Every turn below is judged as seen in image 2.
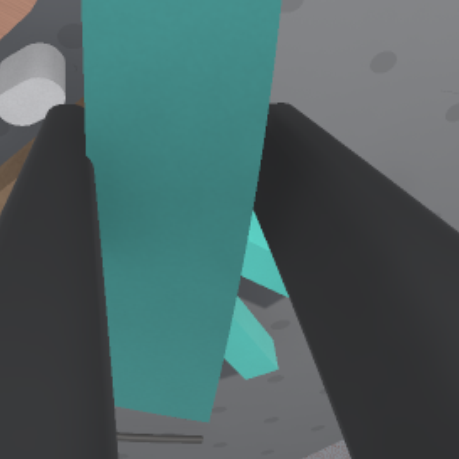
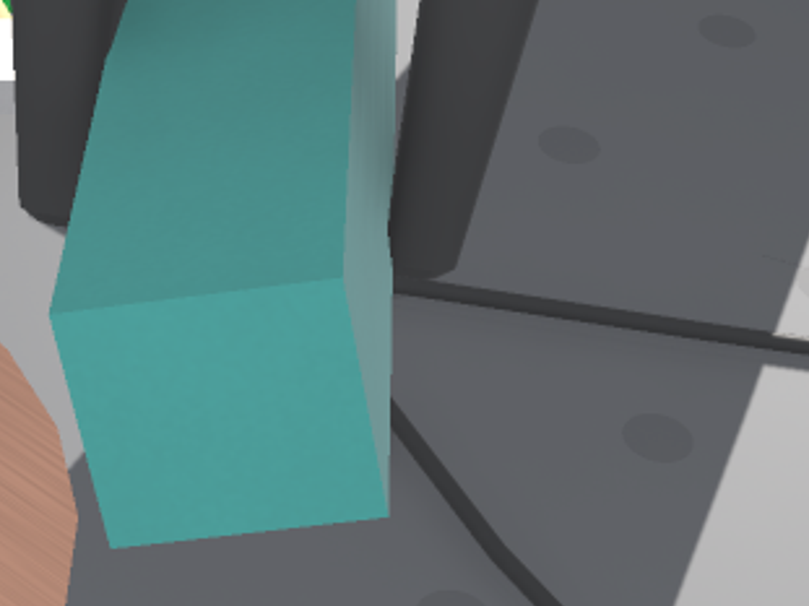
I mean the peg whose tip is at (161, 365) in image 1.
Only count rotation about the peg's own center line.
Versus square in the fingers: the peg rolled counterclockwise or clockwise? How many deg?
16° counterclockwise
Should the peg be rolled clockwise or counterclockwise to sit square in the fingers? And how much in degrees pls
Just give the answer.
16° clockwise
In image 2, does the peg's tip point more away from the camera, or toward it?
toward
